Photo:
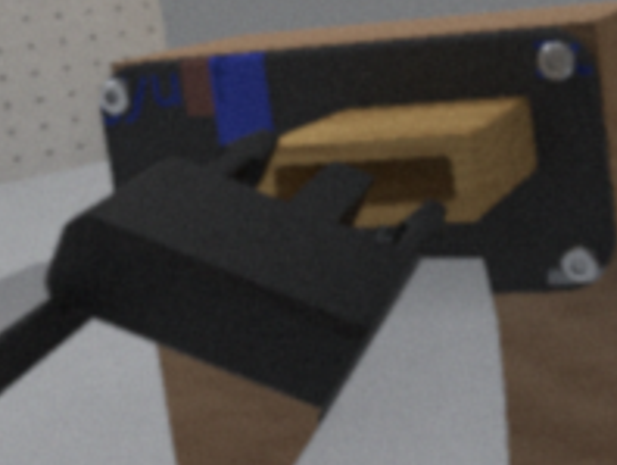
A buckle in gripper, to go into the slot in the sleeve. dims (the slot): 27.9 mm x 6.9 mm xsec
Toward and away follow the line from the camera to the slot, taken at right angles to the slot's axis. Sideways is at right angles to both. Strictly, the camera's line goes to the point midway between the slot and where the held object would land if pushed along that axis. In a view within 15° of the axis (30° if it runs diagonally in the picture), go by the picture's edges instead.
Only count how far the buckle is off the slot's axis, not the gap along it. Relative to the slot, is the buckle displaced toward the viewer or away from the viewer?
Toward the viewer
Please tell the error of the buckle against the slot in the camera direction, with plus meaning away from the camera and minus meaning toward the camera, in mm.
-8 mm
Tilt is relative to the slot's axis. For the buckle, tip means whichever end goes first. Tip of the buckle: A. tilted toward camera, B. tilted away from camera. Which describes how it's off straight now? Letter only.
B
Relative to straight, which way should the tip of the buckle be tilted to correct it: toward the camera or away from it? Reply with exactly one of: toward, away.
toward
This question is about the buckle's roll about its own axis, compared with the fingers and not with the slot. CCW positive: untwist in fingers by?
+25°
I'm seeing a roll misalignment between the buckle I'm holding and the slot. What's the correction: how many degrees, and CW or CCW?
31° CCW
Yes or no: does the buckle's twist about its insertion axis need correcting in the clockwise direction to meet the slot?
No
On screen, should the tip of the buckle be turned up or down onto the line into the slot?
down
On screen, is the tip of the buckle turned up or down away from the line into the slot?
up
